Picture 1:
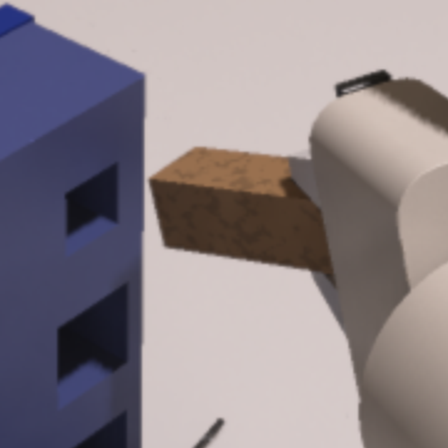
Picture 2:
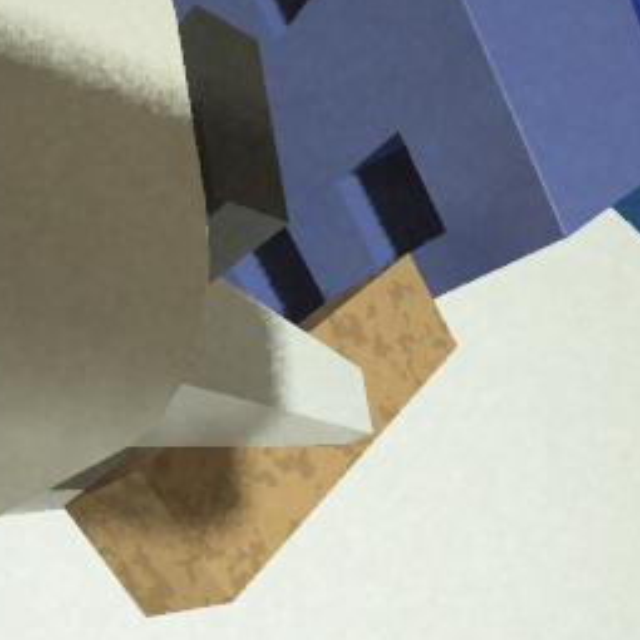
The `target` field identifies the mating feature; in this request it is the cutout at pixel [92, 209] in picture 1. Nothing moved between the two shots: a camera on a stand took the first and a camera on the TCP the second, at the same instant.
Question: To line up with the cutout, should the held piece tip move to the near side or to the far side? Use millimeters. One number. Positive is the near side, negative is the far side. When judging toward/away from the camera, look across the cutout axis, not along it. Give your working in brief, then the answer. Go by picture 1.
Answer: Picture 1: tip at (179, 196), cutout at (92, 209)
Picture 2: tip at (391, 322), cutout at (388, 206)
Let g be the gap along the axis, d the offset away from picture 1's camera, and s the offset downward in picture 1
s ≈ -14.6 mm
In picture 1 it looks 20.6 mm out along the axis: 0.83 g + 0.56 d + 0.01 s = 20.6
In picture 2 it looks 21.4 mm across the axis (down is positive): 0.77 d - 0.63 s = 21.4
Solving: g = 14.3 mm, d = 15.8 mm
Answer: 15.8
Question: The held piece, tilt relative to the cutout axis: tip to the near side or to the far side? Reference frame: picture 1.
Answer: Far side
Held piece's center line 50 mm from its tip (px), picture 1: (320, 216)
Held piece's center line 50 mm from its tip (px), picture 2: (272, 431)
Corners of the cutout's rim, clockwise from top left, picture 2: (335, 182), (398, 130), (446, 232), (380, 270)
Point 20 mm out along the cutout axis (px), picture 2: (326, 242)
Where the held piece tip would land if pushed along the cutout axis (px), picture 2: (432, 294)
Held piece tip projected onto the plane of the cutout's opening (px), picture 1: (142, 177)
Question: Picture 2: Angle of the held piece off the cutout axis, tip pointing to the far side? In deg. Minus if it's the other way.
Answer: 17
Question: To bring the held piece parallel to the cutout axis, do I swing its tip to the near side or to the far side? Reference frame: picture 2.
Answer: Near side
